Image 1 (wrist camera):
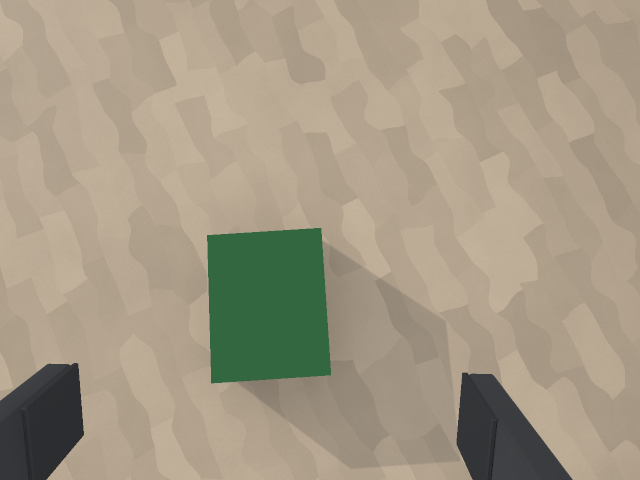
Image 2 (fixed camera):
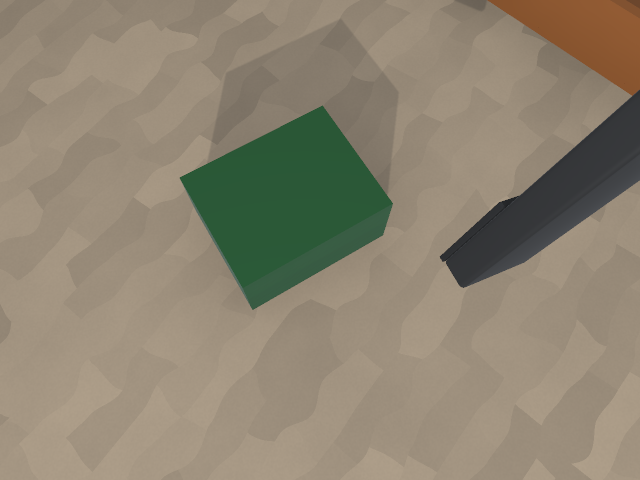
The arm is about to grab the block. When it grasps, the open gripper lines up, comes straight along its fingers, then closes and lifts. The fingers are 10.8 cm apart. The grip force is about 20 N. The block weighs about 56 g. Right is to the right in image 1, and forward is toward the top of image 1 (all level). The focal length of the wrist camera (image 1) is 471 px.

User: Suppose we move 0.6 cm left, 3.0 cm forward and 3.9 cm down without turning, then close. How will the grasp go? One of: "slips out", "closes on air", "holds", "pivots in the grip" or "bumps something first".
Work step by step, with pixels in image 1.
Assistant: Open fingertips: (124, 298) and (409, 304)
Their height above the table: 2.1 cm
Way in: clear.
The fingers overlap it by 1.0 cm from their tips.
Width at the pads: 4.4 cm
Once gripped, the pads press on it head-on.
Weight: about 56 g
Center of mass: (271, 304)
The pads can hold that.
Answer: holds

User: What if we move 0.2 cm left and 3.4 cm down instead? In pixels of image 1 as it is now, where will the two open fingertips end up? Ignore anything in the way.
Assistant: (123, 382) and (426, 390)

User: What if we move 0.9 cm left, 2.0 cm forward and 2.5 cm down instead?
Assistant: (96, 326) and (409, 333)
